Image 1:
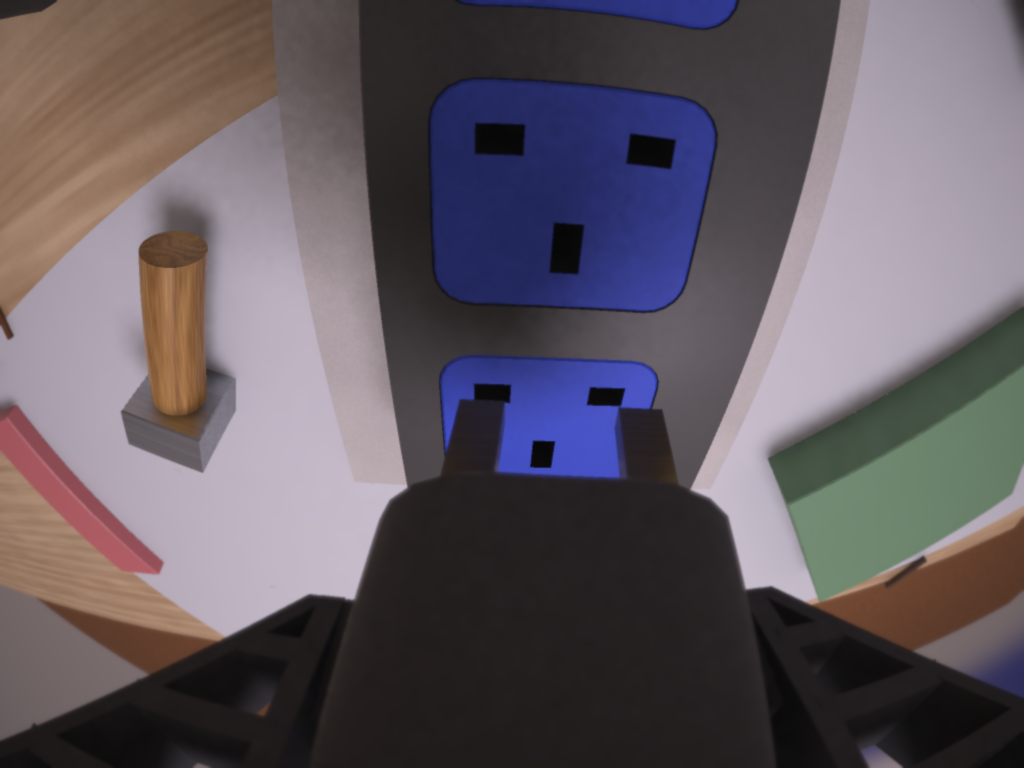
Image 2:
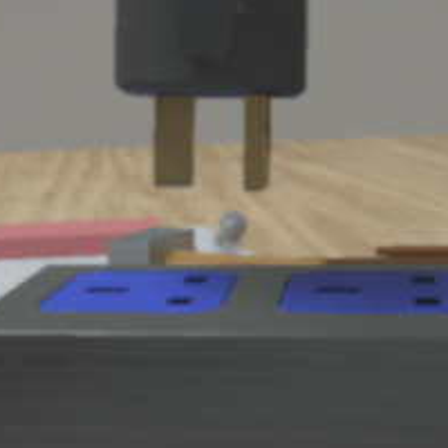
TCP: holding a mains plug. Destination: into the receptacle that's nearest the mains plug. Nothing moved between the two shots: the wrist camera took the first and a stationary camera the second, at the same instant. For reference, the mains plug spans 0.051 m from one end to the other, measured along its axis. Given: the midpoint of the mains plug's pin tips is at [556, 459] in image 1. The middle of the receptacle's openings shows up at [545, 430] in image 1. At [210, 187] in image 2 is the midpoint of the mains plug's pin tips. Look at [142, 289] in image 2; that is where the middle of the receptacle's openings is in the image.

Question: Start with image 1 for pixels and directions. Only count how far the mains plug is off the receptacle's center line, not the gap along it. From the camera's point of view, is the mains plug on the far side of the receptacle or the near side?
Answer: The near side
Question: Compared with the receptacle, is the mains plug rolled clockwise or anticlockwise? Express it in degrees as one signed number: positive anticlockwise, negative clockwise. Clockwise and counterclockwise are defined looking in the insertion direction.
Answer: 2
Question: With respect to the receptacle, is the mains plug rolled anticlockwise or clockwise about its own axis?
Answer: Anticlockwise
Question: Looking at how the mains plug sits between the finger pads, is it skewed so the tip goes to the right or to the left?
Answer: Right
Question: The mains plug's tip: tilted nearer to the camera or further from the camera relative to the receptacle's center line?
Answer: Further
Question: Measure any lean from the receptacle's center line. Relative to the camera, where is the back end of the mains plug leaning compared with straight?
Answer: Toward the camera
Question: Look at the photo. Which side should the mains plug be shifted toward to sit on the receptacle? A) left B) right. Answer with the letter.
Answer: A
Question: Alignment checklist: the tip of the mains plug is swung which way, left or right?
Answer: right
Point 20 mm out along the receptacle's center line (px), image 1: [550, 510]
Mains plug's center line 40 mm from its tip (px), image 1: [546, 725]
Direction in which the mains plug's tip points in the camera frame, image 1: [0.08, -0.61, 0.79]
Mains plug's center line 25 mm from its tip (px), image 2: [212, 64]
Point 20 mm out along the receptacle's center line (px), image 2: [139, 194]
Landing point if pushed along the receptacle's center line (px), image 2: [213, 289]
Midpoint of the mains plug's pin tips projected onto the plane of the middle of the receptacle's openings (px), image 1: [549, 374]
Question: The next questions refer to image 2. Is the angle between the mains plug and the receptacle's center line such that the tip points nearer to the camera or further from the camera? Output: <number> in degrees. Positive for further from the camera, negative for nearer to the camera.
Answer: -4
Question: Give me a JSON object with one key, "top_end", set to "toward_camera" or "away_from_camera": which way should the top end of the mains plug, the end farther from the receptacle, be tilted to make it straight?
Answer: {"top_end": "toward_camera"}
